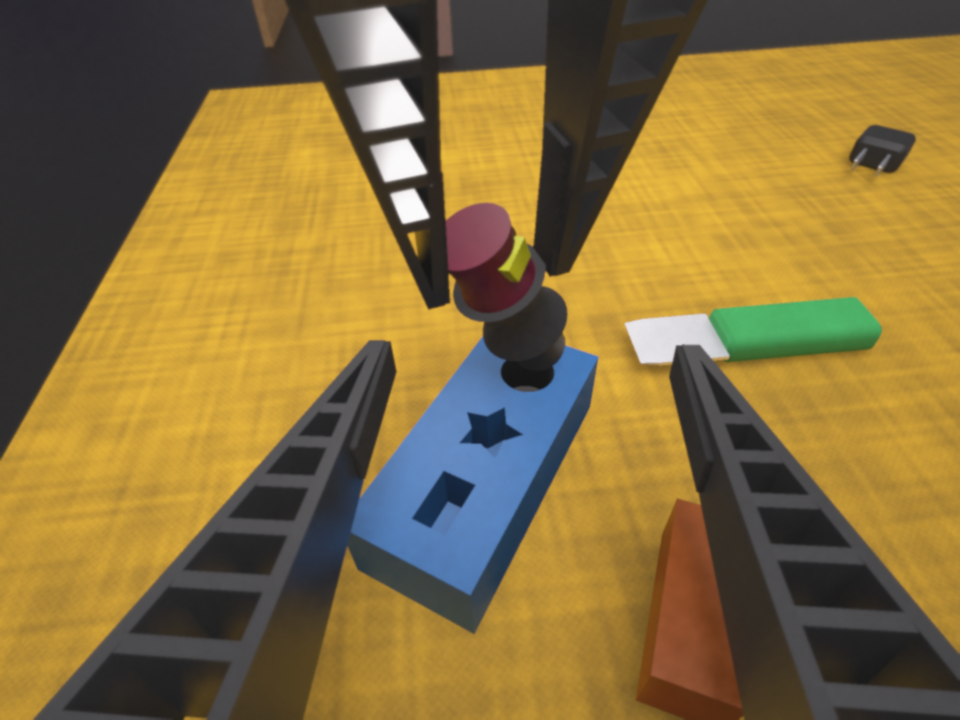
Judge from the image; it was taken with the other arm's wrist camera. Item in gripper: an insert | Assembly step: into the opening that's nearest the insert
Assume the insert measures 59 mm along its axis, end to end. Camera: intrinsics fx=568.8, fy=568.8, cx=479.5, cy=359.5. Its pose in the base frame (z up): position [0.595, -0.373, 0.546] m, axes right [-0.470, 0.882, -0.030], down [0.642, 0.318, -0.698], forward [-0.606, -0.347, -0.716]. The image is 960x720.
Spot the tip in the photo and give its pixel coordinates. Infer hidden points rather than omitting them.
[541, 350]
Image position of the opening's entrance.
[527, 371]
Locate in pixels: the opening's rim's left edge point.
[500, 370]
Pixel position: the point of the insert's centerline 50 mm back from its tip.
[484, 258]
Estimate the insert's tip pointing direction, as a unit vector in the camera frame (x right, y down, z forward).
[0.40, 0.49, 0.77]
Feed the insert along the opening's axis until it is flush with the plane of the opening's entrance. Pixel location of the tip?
[540, 363]
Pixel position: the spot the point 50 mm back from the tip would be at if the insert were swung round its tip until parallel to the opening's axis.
[550, 223]
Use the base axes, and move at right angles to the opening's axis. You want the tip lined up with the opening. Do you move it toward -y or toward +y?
-y
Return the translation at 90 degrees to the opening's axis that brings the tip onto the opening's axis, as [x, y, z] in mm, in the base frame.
[5.8, -2.5, 0.0]
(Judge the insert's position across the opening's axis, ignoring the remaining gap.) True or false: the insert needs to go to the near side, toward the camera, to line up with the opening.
True
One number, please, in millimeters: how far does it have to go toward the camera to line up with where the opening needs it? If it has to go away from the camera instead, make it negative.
+4.4 mm
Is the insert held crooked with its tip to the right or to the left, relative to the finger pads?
Right
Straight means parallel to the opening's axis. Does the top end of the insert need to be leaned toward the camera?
No
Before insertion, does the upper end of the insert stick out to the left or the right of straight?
left
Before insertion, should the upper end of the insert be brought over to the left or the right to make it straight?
right
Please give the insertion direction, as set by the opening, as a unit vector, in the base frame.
[0.00, 0.00, -1.00]
